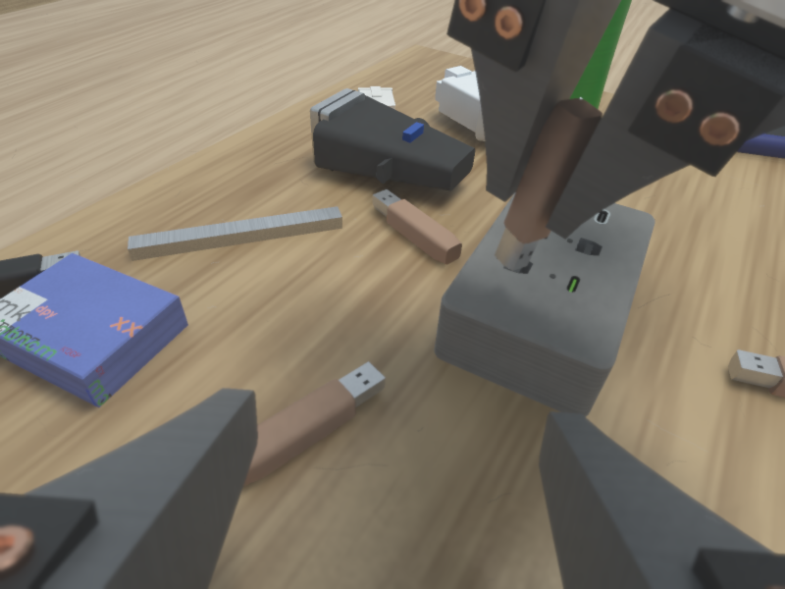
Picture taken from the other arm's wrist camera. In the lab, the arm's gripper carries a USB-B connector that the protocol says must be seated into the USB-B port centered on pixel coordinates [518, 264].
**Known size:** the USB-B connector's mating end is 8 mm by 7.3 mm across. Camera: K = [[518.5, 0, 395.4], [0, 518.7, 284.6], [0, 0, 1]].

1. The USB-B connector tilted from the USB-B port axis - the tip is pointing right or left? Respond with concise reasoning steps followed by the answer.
Tip at (511, 260)
30 mm back along its center line: (549, 176)
If it were straight, that would be at (534, 170)
The difference has a component of 16.3 px right
At about 4.02 px/mm, that's 16.3 / 4.02 = 4.1 mm
Its upper end leans asin(4.1 / 30) = 8° that way, so its tip points left
Final answer: Left
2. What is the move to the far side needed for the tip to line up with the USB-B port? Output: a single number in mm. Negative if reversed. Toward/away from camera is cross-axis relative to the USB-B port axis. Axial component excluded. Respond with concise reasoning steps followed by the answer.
Tip at (511, 260), USB-B port at (518, 264)
Gap along the axis ≈ 12.8 mm
Pushed straight in, it lands at (503, 292)
Its miss has a component of 30.2 px to the near side
Scale that way ≈ 1.98 px/mm
Offset = 30.2 / 1.98 = 15.3 mm
Final answer: 15.3
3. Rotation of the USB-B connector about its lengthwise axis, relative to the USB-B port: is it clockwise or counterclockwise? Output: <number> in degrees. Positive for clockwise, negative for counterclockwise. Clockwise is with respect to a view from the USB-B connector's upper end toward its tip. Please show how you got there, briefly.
Across its tip, its midline runs from (504, 252) to (519, 269)
Matched to the USB-B port, that would run from (500, 255) to (523, 266)
So it's rolled about 31° clockwise
Final answer: 31
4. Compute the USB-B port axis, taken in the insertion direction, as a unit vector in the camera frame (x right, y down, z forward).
[-0.04, 0.74, 0.67]
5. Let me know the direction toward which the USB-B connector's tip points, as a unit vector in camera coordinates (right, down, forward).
[-0.16, 0.68, 0.72]
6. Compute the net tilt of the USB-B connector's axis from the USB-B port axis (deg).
8
